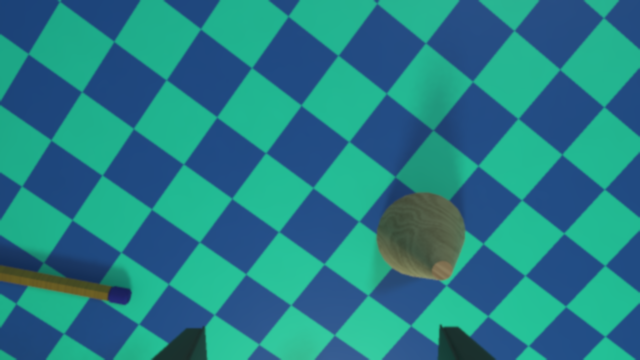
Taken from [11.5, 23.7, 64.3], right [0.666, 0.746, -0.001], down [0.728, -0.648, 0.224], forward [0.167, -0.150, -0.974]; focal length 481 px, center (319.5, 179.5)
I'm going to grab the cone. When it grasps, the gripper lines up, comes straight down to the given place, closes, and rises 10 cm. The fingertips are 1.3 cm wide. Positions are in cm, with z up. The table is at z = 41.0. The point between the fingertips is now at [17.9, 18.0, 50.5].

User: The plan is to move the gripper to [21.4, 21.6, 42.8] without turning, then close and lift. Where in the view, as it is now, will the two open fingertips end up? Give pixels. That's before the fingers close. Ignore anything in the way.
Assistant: [348, 257] and [504, 257]

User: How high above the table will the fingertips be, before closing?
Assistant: 1.8 cm

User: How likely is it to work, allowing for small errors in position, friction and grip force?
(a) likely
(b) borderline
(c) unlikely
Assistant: a
